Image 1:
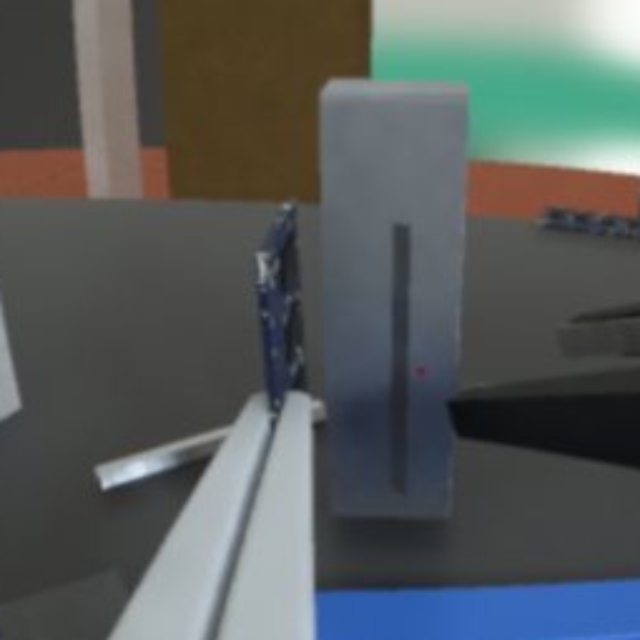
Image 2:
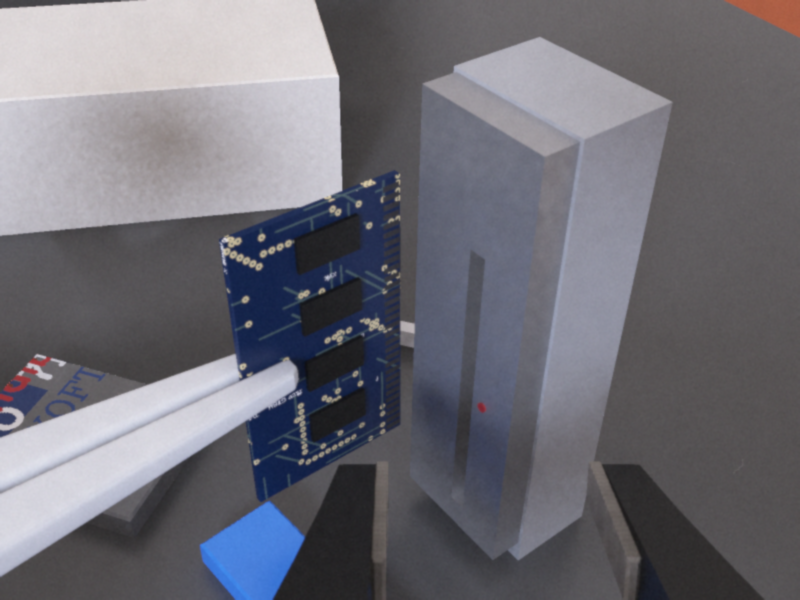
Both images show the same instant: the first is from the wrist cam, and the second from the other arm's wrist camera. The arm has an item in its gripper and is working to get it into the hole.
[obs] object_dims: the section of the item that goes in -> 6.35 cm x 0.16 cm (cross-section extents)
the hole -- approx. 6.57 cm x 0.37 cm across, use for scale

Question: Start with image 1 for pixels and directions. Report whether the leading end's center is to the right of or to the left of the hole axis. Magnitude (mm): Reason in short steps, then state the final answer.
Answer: Leading end at [300, 341], hole at [399, 370]
Gap along the axis ≈ 0.2 mm
Pushed straight in, it lands at [300, 341]
Its miss has a component of 102.0 px left
Scale that way ≈ 4.66 px/mm
Offset = 102.0 / 4.66 = 21.9 mm
=> left, 21.9 mm
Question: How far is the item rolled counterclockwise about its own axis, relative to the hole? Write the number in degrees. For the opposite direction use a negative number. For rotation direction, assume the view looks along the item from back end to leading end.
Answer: +2
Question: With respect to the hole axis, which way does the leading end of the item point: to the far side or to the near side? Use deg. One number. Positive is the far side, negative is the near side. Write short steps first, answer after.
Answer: If it were straight, the item would be seen about 26° from end-on
It's seen about 26° from end-on
Its back end leans 26 - 26 = 0°
=> 0
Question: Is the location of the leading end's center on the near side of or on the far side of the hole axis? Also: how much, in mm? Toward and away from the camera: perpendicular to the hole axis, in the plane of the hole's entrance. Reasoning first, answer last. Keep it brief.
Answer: Image 1: leading end at [300, 341], hole at [399, 370]
Image 2: leading end at [398, 310], hole at [466, 392]
Let g be the gap along the axis, d the offset away from image 1's camera, and s the offset to the right in image 1
s ≈ -21.9 mm
In image 1 it looks -4.9 mm out along the axis: 0.46 g + 0.88 d + 0.12 s = -4.9
In image 2 it looks 3.7 mm out along the axis: 0.87 g + 0.44 d - 0.22 s = 3.7
Solving: g = 0.0 mm, d = -2.6 mm
=> near side, 2.6 mm
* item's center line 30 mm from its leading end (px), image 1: [279, 411]
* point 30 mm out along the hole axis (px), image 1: [395, 444]
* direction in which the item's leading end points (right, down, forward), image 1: [0.00, -0.48, 0.88]
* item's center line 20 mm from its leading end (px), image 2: [314, 350]
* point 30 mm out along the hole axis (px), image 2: [336, 465]
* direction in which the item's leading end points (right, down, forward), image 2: [0.79, -0.38, 0.48]
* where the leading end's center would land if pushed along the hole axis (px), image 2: [399, 309]
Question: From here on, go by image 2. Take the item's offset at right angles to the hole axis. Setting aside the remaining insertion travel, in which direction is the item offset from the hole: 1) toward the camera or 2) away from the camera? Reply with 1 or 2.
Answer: 2
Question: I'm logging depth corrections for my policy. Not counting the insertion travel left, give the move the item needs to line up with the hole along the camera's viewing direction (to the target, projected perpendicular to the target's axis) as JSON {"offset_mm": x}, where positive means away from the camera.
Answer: {"offset_mm": -8.5}
